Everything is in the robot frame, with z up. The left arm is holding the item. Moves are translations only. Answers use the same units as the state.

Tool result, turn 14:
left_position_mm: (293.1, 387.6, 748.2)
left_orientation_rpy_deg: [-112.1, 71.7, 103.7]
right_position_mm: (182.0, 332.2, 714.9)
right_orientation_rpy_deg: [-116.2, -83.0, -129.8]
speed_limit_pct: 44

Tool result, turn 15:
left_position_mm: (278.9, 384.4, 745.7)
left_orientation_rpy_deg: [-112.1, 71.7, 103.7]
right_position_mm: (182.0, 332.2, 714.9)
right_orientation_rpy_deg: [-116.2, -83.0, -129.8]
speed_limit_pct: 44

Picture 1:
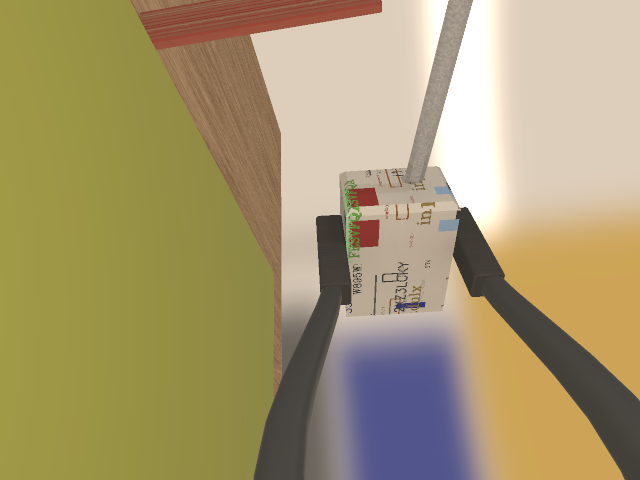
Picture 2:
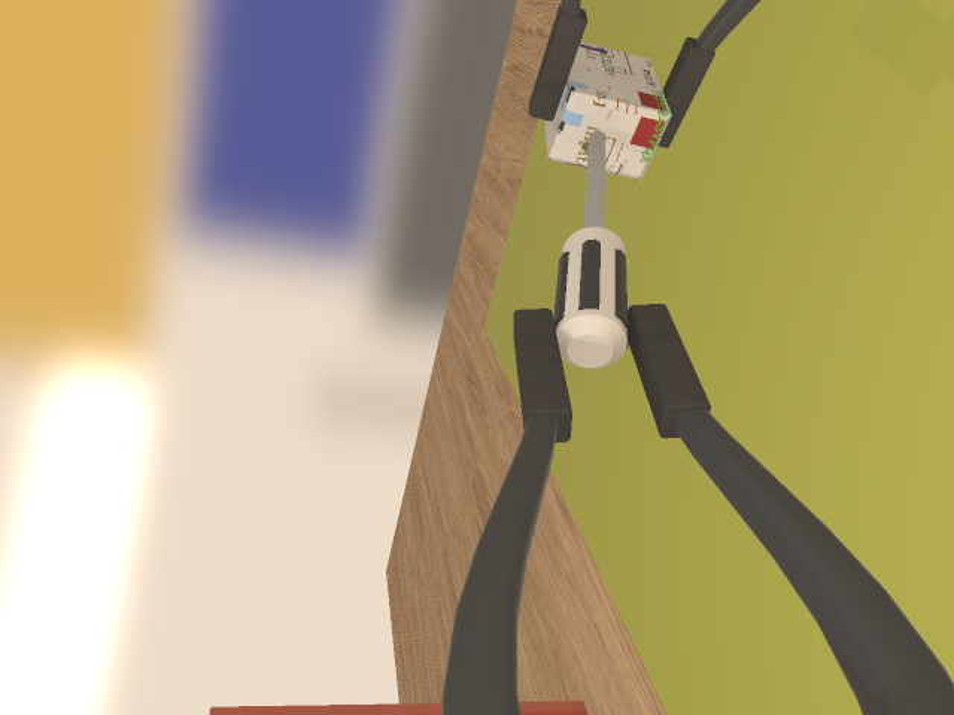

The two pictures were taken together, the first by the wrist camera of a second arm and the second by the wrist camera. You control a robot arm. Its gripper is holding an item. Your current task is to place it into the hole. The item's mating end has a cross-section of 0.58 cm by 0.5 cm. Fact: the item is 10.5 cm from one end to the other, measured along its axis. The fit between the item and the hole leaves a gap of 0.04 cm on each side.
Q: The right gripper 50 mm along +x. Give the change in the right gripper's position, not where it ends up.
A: (50.0, 0.0, 0.0)
